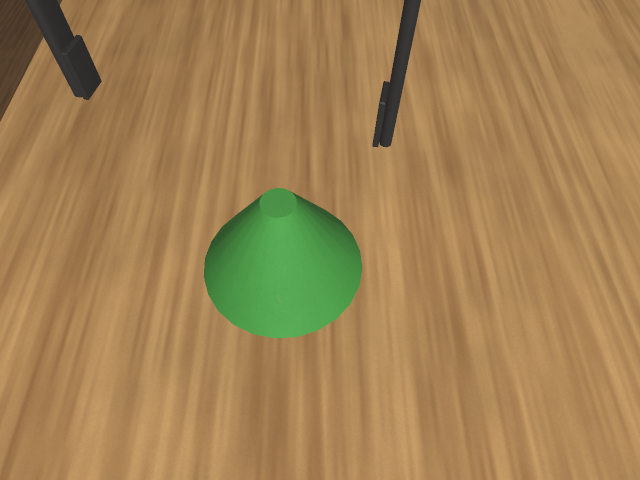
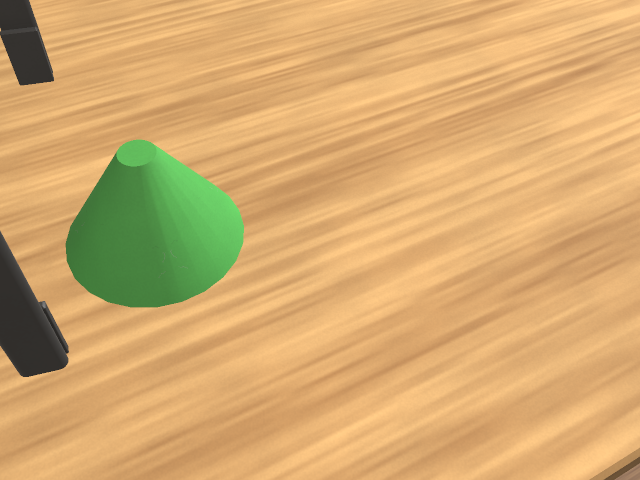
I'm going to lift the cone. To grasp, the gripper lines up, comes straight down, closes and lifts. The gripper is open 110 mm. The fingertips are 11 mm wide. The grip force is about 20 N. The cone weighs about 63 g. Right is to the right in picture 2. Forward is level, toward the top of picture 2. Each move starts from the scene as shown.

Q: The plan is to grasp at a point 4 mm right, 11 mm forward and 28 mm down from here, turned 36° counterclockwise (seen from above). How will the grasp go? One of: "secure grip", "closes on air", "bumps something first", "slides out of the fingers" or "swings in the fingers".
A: closes on air

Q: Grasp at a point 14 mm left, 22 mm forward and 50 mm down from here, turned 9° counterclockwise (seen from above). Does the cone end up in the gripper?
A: No
